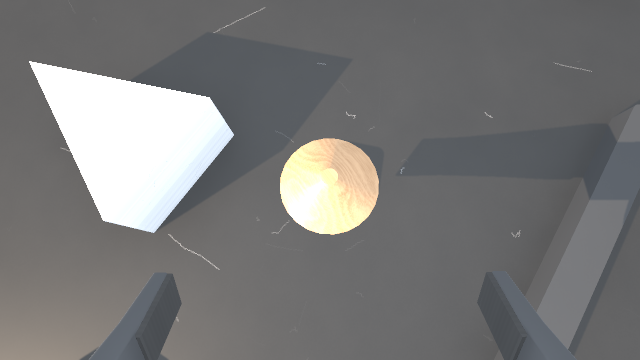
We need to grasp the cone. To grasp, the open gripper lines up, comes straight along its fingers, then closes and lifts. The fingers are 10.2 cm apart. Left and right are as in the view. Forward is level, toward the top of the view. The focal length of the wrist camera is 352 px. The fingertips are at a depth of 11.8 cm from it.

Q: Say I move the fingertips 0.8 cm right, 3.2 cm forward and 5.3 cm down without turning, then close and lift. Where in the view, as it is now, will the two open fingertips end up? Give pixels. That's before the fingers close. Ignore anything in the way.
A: (242, 217) and (443, 216)

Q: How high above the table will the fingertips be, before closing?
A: 1.2 cm

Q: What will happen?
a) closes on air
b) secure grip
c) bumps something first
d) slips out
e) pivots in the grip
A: a

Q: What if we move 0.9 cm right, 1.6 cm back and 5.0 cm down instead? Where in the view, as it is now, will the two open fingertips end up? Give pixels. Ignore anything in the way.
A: (237, 319) and (458, 318)

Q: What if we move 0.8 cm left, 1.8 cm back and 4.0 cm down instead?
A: (191, 326) and (426, 326)

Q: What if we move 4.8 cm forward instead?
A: (191, 154) and (465, 152)

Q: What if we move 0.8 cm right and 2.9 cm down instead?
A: (225, 285) and (471, 284)

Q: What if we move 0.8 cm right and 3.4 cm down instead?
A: (227, 285) and (465, 284)

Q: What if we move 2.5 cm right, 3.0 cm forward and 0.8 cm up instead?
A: (251, 197) and (555, 195)
